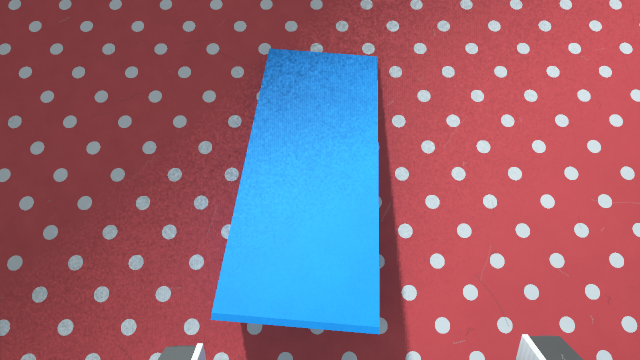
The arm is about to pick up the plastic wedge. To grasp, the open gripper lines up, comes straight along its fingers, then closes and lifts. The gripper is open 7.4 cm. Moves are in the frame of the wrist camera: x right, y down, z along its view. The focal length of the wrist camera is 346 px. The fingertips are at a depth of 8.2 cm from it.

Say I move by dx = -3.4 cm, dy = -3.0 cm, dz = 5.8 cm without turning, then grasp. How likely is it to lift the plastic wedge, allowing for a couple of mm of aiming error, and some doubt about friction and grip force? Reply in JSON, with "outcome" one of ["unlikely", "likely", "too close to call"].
{"outcome": "unlikely"}
